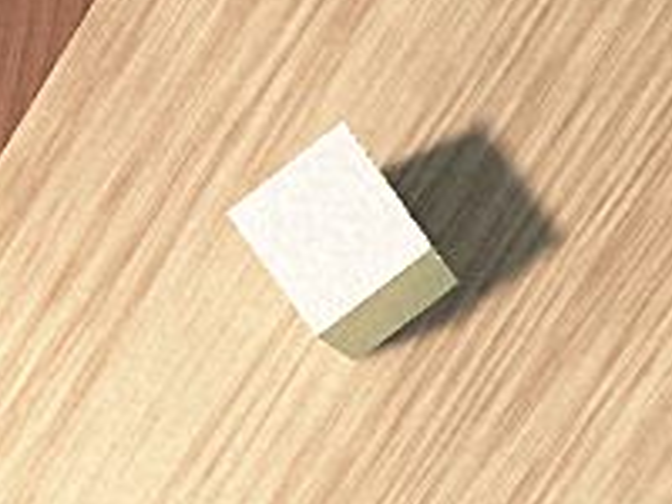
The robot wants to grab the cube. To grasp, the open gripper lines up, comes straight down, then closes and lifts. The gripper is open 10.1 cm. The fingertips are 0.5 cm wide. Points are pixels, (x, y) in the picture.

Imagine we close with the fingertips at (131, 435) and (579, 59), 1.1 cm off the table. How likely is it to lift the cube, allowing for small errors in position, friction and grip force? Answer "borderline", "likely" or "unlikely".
likely
